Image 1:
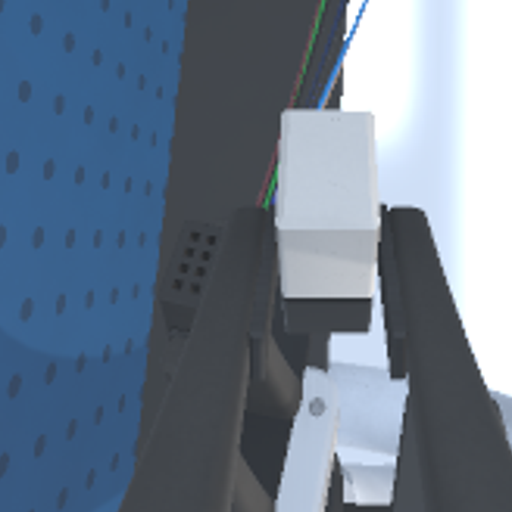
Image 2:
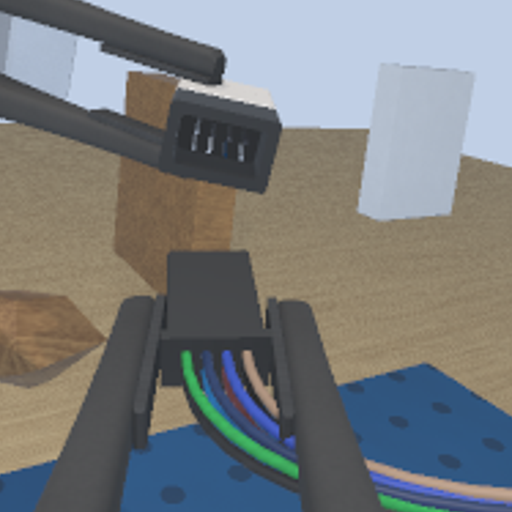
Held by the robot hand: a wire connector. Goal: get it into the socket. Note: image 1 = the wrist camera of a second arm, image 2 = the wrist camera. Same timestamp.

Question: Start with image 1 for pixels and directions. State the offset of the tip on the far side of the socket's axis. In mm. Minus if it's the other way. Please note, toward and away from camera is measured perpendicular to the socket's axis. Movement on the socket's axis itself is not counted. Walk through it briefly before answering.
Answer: Image 1: tip at x=194, y=261, socket at x=327, y=275
Image 2: tip at x=207, y=269, socket at x=219, y=147
Let g be the gap along the axis, d the offset away from image 1's camera, and s the offset to the right in image 1
s ≈ -22.2 mm
In image 1 it looks -2.3 mm out along the axis: 0.46 g - 0.87 d - 0.16 s = -2.3
In image 2 it looks -1.4 mm across the axis (right is positive): 0.93 d + 0.37 s = -1.4
Solving: g = 1.1 mm, d = 7.3 mm
Answer: 7.3

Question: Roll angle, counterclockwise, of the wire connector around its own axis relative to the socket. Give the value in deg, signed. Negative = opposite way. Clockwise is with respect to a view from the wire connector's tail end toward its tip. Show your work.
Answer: Across its tip, its midline runs from x=171, y=256 to x=218, y=267
Matched to the socket, that would run from x=170, y=261 to x=219, y=262
So it's rolled about 11° counterclockwise
Answer: 11

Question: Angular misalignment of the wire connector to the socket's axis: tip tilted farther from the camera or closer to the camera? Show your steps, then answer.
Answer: Tip at x=194, y=261
10 mm back along its center line: x=198, y=284
If it were straight, that would be at x=201, y=289
The difference has a component of 5.3 px farther from the camera
At about 5.02 px/mm, that's 5.3 / 5.02 = 1.1 mm
Its tail end leans asin(1.1 / 10) = 6° that way, so its tip points closer to the camera
Answer: closer

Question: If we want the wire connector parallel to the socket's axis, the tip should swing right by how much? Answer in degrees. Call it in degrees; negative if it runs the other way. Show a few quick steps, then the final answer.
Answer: Tip at x=194, y=261
10 mm back along its center line: x=198, y=284
If it were straight, that would be at x=201, y=289
The difference has a component of 3.4 px left
At about 5.55 px/mm, that's 3.4 / 5.55 = 0.6 mm
Its tail end leans asin(0.6 / 10) = 3° that way, so its tip points right
Answer: -3

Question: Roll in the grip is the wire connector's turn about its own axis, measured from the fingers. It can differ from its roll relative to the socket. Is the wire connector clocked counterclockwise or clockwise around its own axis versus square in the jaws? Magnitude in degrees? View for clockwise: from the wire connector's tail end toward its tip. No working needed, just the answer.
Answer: 0°
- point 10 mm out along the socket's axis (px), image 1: x=327, y=302
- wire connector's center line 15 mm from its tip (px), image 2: x=212, y=318
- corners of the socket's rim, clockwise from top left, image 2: x=181, y=113, x=268, y=132, x=256, y=181, x=170, y=162
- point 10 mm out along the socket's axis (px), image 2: x=218, y=164
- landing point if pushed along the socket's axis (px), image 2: x=208, y=266
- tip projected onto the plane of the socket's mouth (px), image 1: x=193, y=258
